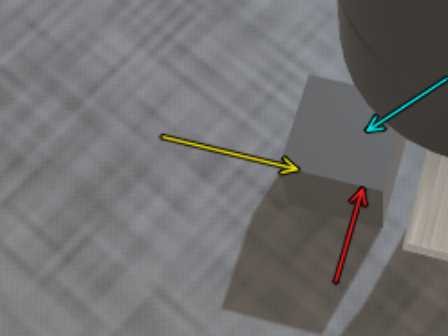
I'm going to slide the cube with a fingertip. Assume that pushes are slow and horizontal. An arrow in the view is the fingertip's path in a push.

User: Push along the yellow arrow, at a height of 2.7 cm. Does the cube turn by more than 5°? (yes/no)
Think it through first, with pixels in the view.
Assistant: The push goes from (162, 136) to (296, 169).
In the view, it goes mostly right.
The center of mass is at (346, 153). Projected to the push's height, it's at (345, 138).
The push's line passes below the center of mass.
Pushing right, below the center of mass, turns it counterclockwise.
Answer: yes
